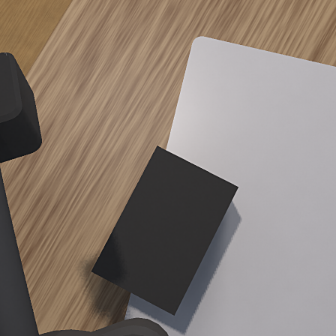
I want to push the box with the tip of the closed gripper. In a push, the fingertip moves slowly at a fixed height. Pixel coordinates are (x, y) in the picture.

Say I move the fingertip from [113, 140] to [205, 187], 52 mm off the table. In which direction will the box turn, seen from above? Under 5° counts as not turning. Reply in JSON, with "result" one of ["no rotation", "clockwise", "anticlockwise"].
{"result": "clockwise"}
